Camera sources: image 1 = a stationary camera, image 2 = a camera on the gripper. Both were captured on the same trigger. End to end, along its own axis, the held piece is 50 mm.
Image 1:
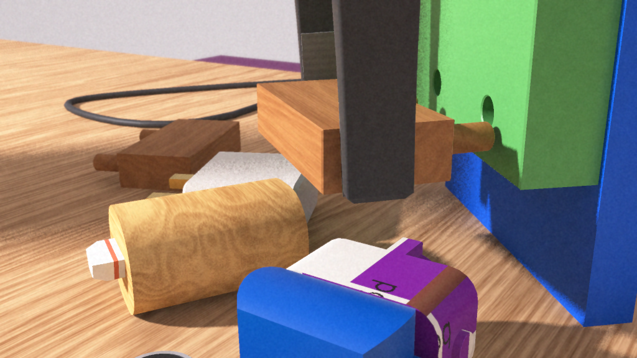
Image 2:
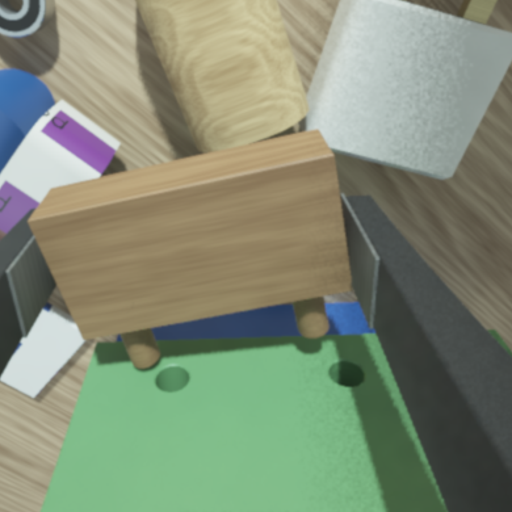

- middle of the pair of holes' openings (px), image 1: [459, 96]
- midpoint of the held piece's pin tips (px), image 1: [447, 118]
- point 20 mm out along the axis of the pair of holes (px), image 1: [395, 98]
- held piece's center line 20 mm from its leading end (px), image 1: [384, 123]
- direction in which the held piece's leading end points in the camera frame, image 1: [0.95, -0.10, 0.30]
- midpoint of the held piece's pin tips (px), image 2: [228, 343]
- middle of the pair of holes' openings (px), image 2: [258, 375]
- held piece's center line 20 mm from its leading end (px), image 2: [210, 282]
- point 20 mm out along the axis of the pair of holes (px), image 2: [257, 312]
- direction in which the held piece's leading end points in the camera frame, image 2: [0.23, 0.87, 0.43]
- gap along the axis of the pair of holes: 6.1 mm
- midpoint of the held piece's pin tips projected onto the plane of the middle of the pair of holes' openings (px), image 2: [229, 361]
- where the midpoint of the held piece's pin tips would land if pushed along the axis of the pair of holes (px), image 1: [466, 117]

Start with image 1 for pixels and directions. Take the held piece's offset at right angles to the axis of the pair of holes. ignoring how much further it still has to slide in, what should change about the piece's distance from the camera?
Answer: make it farther

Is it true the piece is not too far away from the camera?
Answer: Yes

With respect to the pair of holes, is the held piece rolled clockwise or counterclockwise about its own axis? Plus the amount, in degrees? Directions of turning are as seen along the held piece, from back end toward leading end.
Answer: 0.5° counterclockwise

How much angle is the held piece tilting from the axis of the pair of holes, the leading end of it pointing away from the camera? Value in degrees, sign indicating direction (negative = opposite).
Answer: 10.2

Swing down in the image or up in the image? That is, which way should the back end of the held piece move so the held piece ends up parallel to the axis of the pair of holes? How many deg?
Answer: 1.3° up

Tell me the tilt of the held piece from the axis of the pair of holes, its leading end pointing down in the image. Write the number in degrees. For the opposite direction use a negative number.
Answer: -1.3

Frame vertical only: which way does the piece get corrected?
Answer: Toward the top

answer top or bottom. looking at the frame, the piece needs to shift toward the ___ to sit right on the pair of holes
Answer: top
